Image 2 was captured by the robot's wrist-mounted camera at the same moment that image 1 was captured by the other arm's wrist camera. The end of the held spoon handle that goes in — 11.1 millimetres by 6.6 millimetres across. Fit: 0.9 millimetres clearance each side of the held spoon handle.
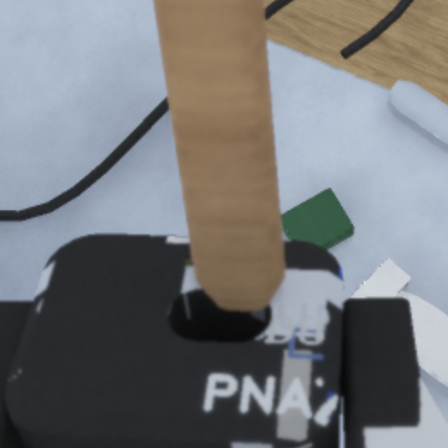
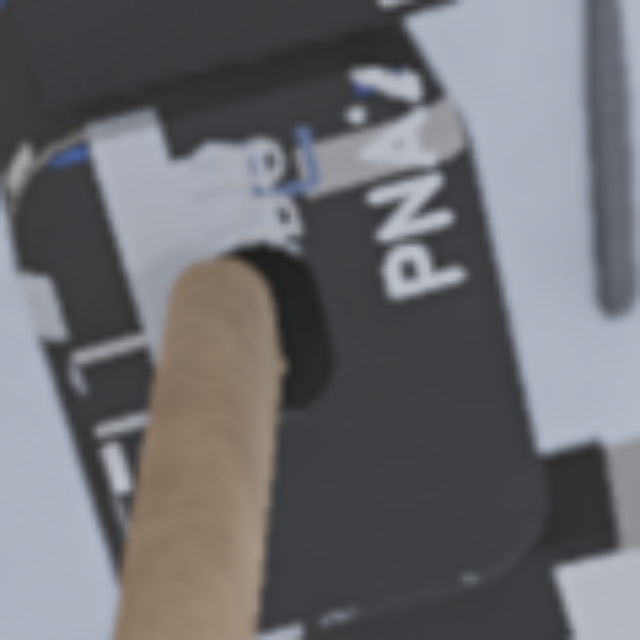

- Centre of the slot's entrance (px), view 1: (220, 314)
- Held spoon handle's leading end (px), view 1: (243, 300)
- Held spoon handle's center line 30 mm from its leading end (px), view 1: (217, 78)
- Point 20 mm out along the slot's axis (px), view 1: (204, 199)
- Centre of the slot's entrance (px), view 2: (265, 331)
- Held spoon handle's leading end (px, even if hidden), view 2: (229, 305)
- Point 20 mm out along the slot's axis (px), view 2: (311, 455)
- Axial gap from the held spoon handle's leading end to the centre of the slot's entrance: 0.6 mm
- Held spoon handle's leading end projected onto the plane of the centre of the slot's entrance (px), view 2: (228, 302)
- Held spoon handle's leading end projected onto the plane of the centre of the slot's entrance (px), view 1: (243, 303)
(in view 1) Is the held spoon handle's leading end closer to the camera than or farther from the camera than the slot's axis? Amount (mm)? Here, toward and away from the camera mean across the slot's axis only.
Farther, 1.3 mm
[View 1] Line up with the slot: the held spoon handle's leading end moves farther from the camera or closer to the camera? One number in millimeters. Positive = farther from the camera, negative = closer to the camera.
-1.3
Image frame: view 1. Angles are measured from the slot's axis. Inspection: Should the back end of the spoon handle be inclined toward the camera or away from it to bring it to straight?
The back end should be inclined 13° toward the camera.
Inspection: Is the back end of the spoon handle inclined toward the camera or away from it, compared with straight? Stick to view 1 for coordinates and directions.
The back end is inclined 13° away from the camera.
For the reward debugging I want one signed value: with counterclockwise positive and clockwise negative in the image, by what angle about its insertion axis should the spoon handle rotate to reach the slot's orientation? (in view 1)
5°
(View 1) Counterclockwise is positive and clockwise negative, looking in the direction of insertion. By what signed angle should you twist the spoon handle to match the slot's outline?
+5°
